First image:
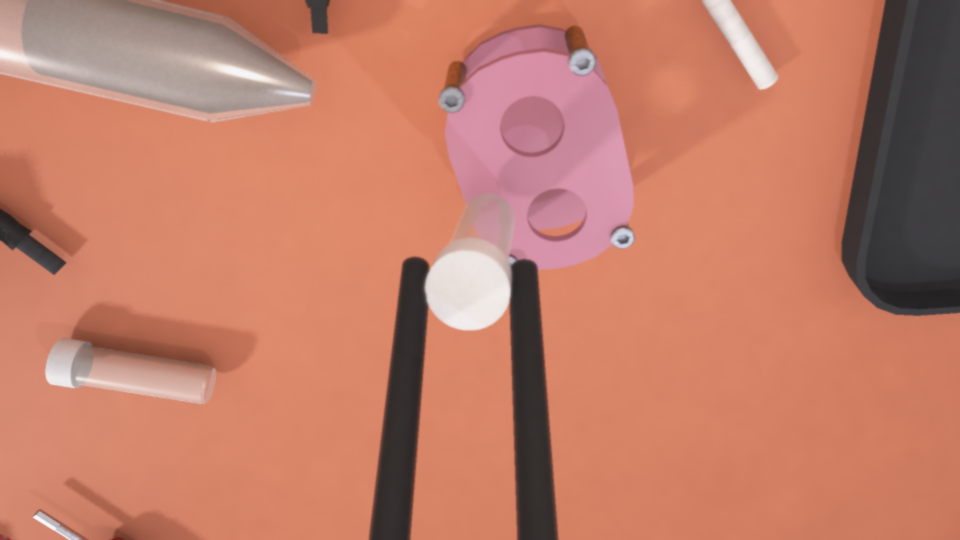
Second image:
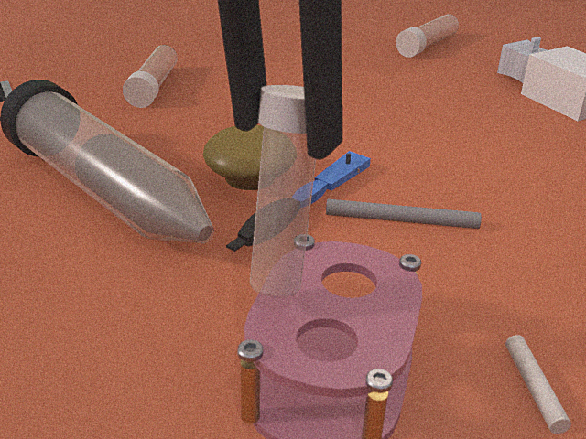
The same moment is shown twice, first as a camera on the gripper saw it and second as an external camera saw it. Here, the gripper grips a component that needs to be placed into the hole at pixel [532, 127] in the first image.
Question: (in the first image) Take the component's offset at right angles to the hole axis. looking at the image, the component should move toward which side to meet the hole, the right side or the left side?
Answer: the right side

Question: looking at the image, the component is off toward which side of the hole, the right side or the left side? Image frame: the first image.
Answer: the left side

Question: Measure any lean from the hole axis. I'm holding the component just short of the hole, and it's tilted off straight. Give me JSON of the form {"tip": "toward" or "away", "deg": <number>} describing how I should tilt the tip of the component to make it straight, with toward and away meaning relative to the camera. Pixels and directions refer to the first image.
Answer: {"tip": "toward", "deg": 13}

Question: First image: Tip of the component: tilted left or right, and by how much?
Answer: Right by 3°

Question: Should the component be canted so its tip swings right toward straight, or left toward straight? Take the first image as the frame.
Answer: Left

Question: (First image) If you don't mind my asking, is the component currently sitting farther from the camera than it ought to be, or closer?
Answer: farther

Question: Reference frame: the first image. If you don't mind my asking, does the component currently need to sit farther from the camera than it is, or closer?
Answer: closer
